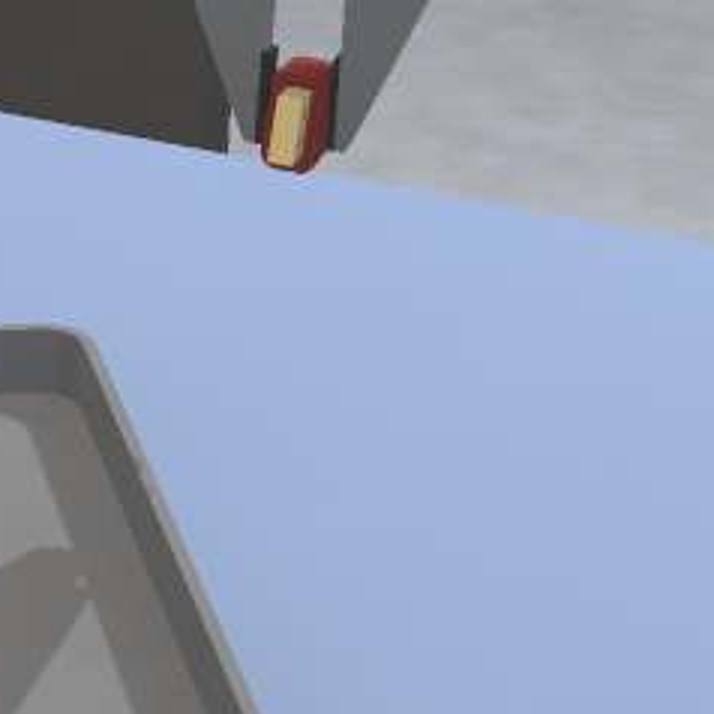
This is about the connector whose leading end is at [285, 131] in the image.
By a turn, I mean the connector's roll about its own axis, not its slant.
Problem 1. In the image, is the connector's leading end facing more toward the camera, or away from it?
Toward
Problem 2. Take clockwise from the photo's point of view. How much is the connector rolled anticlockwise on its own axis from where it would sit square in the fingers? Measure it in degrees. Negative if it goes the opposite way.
-4
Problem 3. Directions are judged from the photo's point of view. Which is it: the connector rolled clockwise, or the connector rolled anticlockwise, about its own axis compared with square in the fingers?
Clockwise
